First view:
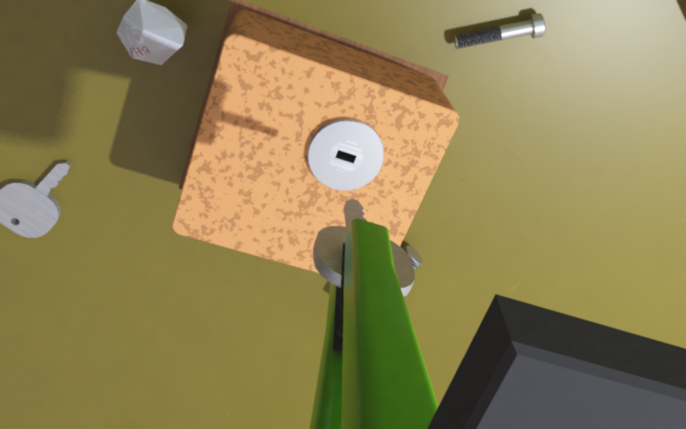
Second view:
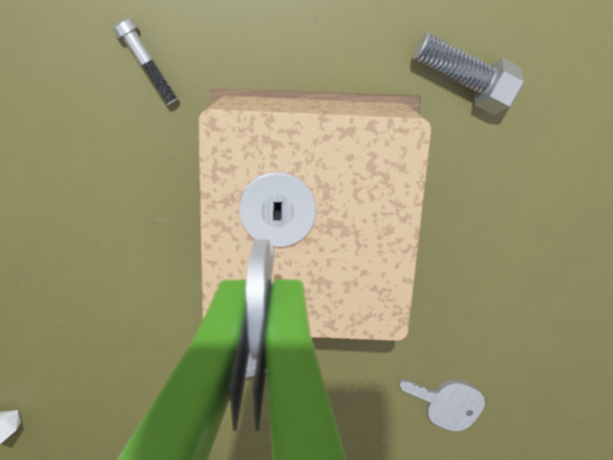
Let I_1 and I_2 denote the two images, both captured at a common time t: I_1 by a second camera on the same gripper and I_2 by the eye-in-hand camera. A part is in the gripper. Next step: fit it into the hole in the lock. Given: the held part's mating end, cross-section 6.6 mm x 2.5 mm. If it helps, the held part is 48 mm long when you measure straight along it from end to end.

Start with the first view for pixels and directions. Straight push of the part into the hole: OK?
No. Twist the part 3.0° clockwise, as seen from its back end. Then slide it straight in.
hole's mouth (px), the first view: (346, 156)
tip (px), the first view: (353, 202)
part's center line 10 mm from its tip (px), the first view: (356, 217)
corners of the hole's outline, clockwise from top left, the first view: (338, 149), (356, 155), (353, 163), (335, 157)
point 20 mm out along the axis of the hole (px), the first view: (349, 179)
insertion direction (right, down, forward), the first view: [-0.06, -0.47, 0.88]
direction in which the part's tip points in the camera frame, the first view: [-0.06, -0.47, 0.88]
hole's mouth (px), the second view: (277, 211)
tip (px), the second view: (270, 248)
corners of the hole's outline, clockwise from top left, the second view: (273, 201), (282, 201), (281, 220), (272, 220)
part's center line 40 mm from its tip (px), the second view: (259, 308)
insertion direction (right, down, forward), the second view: [0.01, -0.33, 0.94]
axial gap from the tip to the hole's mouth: 37 mm
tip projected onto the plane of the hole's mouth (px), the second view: (277, 211)
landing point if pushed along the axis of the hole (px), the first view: (346, 156)

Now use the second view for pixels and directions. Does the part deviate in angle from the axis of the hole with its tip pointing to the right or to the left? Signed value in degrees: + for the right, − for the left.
0.0
